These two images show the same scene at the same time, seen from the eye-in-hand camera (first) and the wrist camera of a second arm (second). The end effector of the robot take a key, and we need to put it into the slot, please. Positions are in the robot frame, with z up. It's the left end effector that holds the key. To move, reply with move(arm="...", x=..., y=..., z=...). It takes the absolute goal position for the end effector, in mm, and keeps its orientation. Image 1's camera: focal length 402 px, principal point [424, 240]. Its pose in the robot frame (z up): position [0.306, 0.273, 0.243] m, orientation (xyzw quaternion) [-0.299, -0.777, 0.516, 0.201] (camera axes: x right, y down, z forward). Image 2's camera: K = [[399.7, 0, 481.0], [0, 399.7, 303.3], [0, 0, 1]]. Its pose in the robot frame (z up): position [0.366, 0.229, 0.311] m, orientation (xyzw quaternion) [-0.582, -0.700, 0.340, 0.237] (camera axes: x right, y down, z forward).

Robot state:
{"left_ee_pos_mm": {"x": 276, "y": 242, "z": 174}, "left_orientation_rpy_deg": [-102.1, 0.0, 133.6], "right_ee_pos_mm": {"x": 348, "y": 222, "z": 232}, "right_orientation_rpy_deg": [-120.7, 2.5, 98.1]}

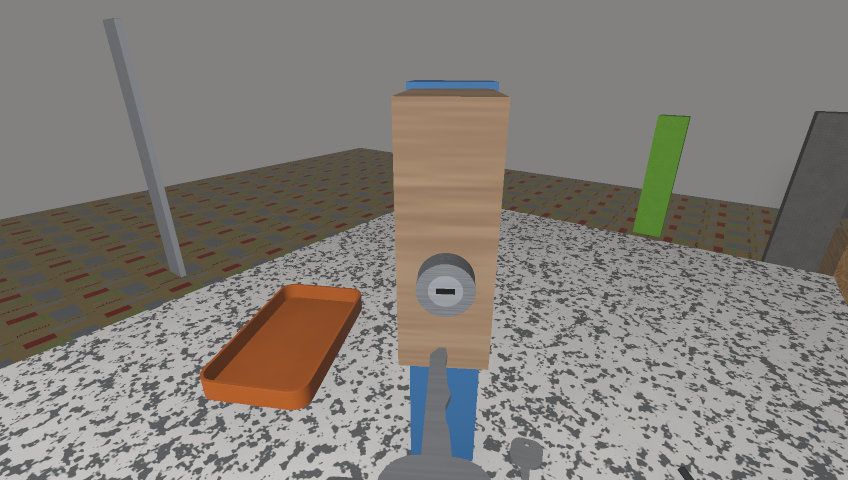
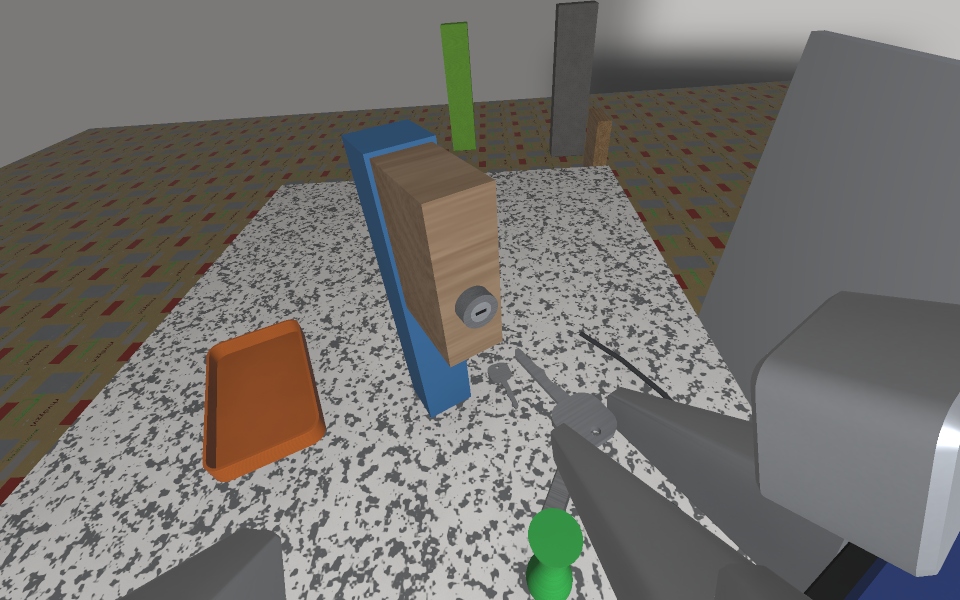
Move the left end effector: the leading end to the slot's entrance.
move(arm="left", x=253, y=220, z=174)

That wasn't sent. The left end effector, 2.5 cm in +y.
move(arm="left", x=276, y=267, z=174)
